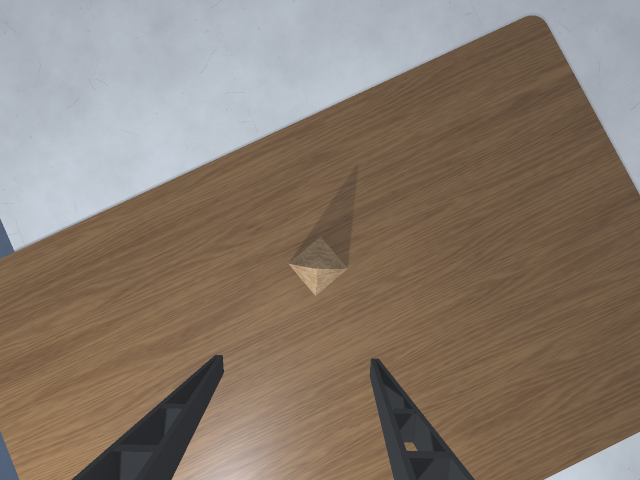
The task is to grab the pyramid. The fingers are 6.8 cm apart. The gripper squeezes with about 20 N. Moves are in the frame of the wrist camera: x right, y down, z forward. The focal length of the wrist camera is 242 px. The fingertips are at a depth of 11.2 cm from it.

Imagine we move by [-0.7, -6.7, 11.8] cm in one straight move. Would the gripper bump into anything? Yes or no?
No

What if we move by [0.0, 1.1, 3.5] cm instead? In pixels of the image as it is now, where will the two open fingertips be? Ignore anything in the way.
[246, 351] and [358, 354]

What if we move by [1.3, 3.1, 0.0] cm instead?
[250, 431] and [397, 434]
